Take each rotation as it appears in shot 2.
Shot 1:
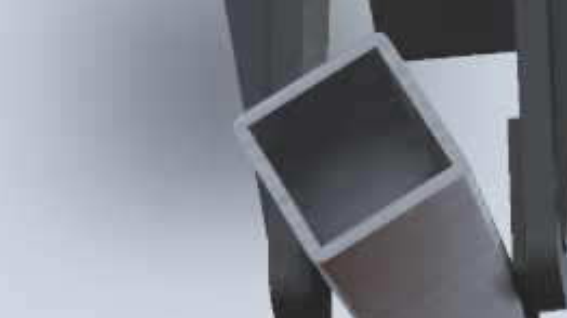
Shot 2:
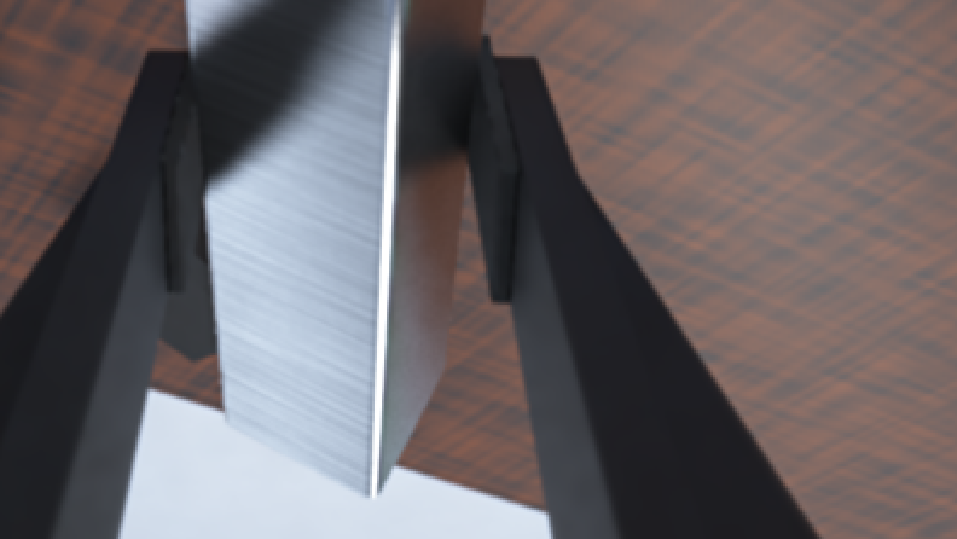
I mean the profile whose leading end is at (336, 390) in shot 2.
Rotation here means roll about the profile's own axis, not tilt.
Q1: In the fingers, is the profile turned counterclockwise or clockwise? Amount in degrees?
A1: Clockwise, 27°
